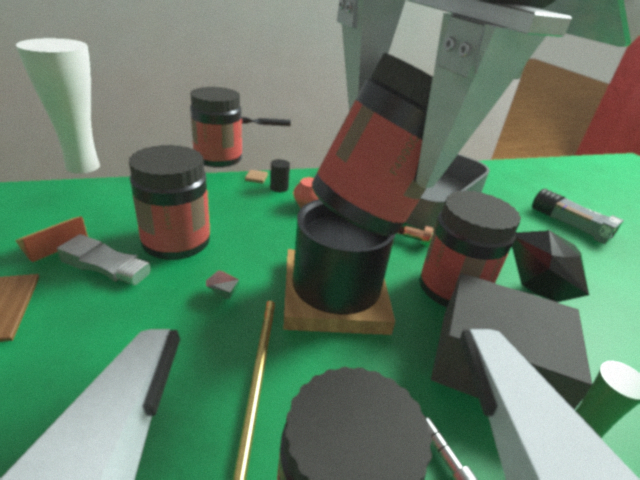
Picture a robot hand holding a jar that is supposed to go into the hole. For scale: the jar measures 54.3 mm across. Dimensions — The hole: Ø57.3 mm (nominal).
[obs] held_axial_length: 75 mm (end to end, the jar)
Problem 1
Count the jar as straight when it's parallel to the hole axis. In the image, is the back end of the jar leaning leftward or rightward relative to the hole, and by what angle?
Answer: Rightward, 20°

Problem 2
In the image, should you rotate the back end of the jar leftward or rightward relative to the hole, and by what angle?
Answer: Leftward, 20°

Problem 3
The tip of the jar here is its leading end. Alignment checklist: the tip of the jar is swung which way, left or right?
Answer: left

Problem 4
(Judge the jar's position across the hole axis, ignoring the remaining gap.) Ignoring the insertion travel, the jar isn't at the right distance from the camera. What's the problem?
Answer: It's too close to the camera.

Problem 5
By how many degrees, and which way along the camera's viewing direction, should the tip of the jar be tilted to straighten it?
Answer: 14° away from the camera

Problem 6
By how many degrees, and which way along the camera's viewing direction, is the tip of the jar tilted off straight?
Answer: 14° toward the camera
